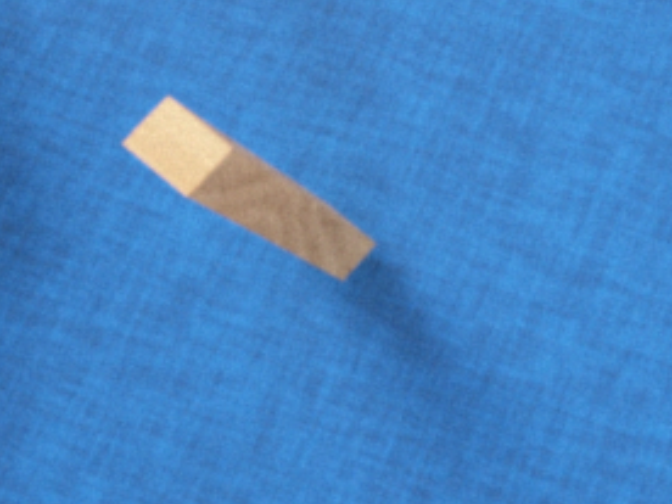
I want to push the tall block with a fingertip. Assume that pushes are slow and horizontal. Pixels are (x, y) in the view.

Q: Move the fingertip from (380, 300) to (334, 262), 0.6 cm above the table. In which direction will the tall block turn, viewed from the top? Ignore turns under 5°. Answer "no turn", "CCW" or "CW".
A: CW
